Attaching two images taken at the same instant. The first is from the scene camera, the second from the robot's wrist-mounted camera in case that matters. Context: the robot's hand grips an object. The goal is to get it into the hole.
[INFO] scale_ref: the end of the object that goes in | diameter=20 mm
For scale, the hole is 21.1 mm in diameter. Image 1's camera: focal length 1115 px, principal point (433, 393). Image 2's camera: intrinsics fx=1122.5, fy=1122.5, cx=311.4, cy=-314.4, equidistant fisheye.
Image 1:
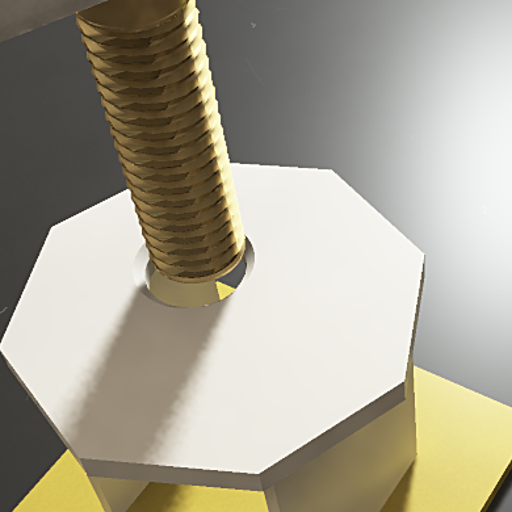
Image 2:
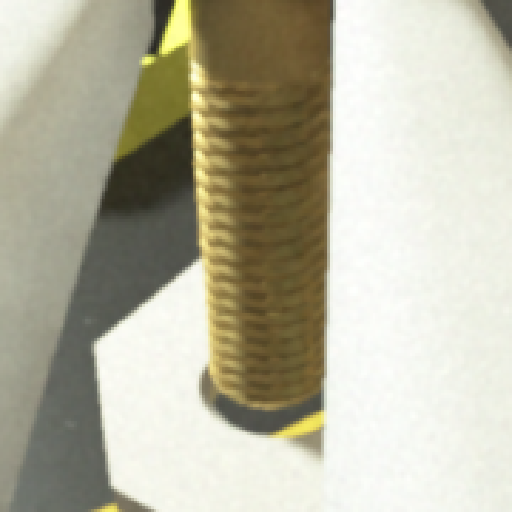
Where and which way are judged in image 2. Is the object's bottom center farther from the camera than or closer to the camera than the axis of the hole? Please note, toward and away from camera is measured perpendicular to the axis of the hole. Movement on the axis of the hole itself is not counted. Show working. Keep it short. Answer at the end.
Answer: Image 2: bottom at (271, 369), hole at (277, 383)
Image 1: bottom at (198, 250), hole at (194, 262)
Let g be the gap along the axis, d the offset away from image 2's camera, and s the offset to the right in image 2
s ≈ -0.8 mm
In image 2 it looks 2.5 mm out along the axis: 0.71 g + 0.71 d = 2.5
In image 1 it looks 1.5 mm across the axis (right is positive): 0.98 d + 0.18 s = 1.5
Solving: g = 1.8 mm, d = 1.7 mm
Answer: farther
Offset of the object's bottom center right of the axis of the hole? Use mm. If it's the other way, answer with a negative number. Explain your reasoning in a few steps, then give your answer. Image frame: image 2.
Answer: Bottom at (271, 369), hole at (277, 383)
Gap along the axis ≈ 1.9 mm
Pushed straight in, it lands at (271, 376)
Its miss has a component of 5.2 px left
Scale that way ≈ 6.26 px/mm
Offset = 5.2 / 6.26 = 0.8 mm
Answer: -0.8
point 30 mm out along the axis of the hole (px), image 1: (163, 150)
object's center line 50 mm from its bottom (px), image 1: (145, 45)
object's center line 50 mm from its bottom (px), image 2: (262, 114)
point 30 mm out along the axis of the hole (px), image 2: (272, 243)
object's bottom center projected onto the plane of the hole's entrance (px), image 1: (200, 257)
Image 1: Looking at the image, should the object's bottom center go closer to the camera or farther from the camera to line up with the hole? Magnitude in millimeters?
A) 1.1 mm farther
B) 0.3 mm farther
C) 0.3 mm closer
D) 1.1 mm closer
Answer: D
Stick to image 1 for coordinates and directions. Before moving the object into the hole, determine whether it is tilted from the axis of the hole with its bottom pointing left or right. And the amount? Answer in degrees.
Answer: 0 deg
